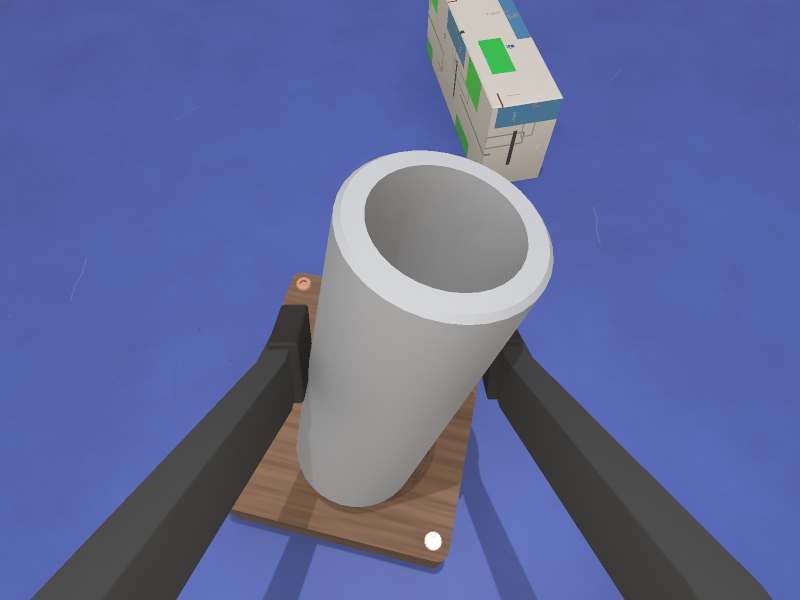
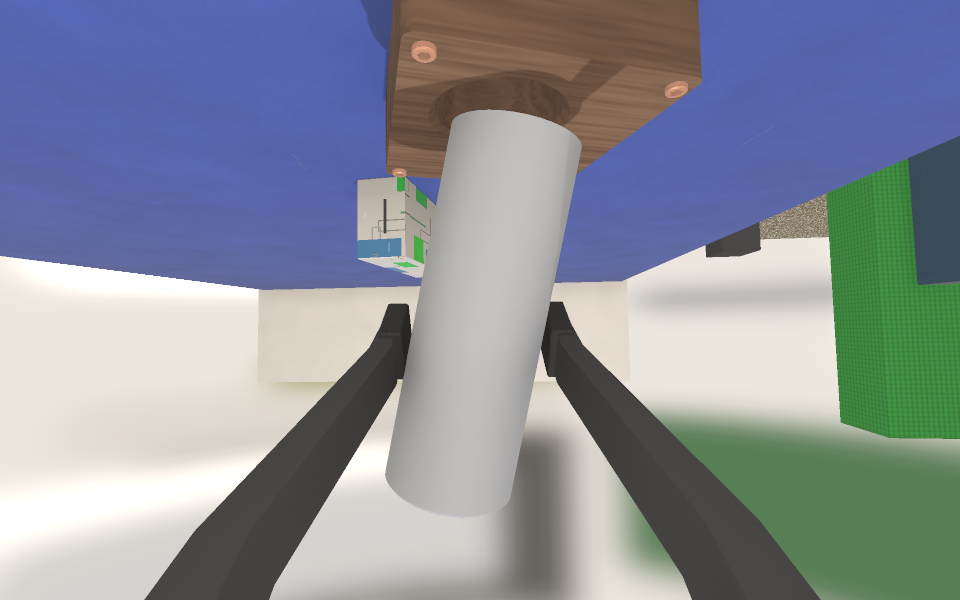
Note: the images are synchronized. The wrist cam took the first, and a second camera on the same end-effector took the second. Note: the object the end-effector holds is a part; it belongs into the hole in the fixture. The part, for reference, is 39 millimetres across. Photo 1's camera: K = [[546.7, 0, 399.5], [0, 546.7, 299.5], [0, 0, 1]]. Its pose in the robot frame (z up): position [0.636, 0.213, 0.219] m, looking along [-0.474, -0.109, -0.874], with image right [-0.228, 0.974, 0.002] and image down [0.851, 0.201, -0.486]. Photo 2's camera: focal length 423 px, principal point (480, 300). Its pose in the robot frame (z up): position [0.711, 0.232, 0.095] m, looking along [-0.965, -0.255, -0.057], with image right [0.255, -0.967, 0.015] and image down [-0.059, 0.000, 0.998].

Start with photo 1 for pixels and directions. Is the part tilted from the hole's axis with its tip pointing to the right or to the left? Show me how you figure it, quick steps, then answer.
Tip at (357, 444)
50 mm back along its center line: (386, 374)
If it were straight, that would be at (343, 393)
The difference has a component of 41.2 px to the right
At about 4.02 px/mm, that's 41.2 / 4.02 = 10.2 mm
Its tail end leans asin(10.2 / 50) = 12° that way, so its tip points to the left
Answer: left

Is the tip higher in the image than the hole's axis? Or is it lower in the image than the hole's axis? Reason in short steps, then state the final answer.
Tip at (357, 444), hole at (373, 437)
Gap along the axis ≈ 8.9 mm
Pushed straight in, it lands at (359, 451)
Its miss has a component of 14.3 px toward the bottom of the picture
Scale that way ≈ 2.94 px/mm
Offset = 14.3 / 2.94 = 4.9 mm
Answer: lower

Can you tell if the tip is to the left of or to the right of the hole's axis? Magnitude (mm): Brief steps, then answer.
Tip at (357, 444), hole at (373, 437)
Gap along the axis ≈ 8.9 mm
Pushed straight in, it lands at (359, 451)
Its miss has a component of 13.7 px to the left
Scale that way ≈ 2.93 px/mm
Offset = 13.7 / 2.93 = 4.7 mm
Answer: left, 4.7 mm

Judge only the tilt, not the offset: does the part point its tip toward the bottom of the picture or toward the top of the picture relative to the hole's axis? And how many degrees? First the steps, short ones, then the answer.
Tip at (357, 444)
50 mm back along its center line: (386, 374)
If it were straight, that would be at (343, 393)
The difference has a component of 20.0 px toward the top of the picture
At about 3.82 px/mm, that's 20.0 / 3.82 = 5.2 mm
Its tail end leans asin(5.2 / 50) = 6° that way, so its tip points toward the bottom of the picture
Answer: down, 6 degrees

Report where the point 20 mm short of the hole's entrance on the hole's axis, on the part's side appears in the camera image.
(370, 420)

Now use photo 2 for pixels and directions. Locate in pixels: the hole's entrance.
(498, 117)

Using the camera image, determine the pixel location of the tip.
(515, 139)

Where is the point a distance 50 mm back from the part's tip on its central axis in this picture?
(483, 303)

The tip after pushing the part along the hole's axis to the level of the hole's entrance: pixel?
(515, 109)

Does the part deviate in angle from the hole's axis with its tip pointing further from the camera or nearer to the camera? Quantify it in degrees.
nearer, 5 degrees

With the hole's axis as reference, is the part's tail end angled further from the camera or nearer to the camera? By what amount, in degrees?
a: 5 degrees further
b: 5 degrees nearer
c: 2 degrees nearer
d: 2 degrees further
a

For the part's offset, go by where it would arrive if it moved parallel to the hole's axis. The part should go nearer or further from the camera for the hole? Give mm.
Further, 4.4 mm.

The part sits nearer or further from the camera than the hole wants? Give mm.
Nearer, 4.4 mm.
